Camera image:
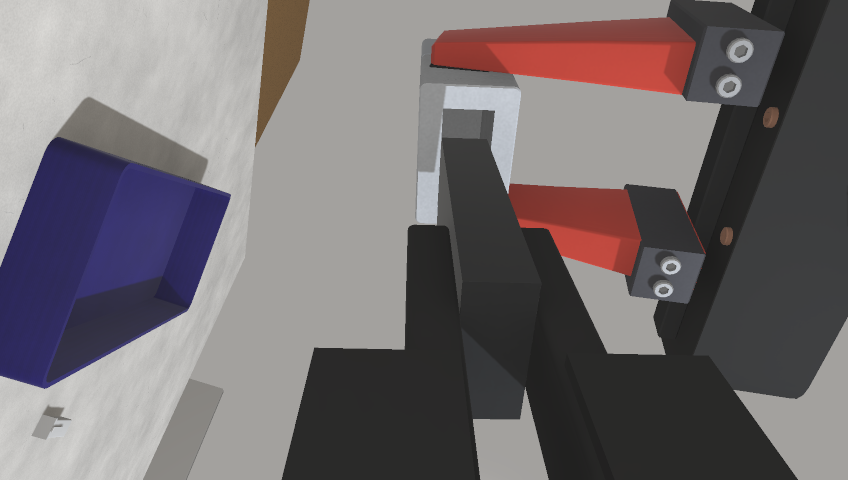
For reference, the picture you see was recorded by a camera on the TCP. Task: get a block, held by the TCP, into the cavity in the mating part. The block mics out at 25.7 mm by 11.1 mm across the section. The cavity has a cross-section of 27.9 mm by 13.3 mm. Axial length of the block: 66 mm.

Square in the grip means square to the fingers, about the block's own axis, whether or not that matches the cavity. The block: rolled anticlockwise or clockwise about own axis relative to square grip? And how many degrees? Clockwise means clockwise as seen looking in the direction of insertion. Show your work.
Across its tip, its midline runs from (438, 186) to (482, 188)
Square in the fingers, that would run from (438, 186) to (482, 188)
So it's rolled about 0°
Final answer: 0°

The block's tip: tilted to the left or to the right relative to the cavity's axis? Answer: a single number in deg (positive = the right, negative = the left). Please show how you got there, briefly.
Tip at (460, 187)
50 mm back along its center line: (481, 295)
If it were straight, that would be at (473, 311)
The difference has a component of 9.7 px to the right
At about 5.68 px/mm, that's 9.7 / 5.68 = 1.7 mm
Its back end leans asin(1.7 / 50) = 2° that way, so its tip points to the left
Final answer: -2

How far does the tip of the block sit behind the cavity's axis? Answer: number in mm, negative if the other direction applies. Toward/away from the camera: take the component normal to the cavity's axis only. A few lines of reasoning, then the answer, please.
Tip at (460, 187), cavity at (464, 160)
Gap along the axis ≈ 11.1 mm
Pushed straight in, it lands at (458, 169)
Its miss has a component of 8.2 px away from the viewer
Scale that way ≈ 3.42 px/mm
Offset = 8.2 / 3.42 = 2.4 mm
Final answer: +2.4

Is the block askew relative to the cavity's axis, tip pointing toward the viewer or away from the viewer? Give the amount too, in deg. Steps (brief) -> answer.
If it were straight, the block would be seen about 26° from end-on
It's seen about 23° from end-on
Its back end leans 26 - 23 = 3° toward the viewer, so its tip points away from the viewer
Final answer: Away, 3°
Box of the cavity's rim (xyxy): [437, 108, 495, 207]
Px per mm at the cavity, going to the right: 3.7
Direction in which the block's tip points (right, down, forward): [-0.02, -0.46, 0.89]
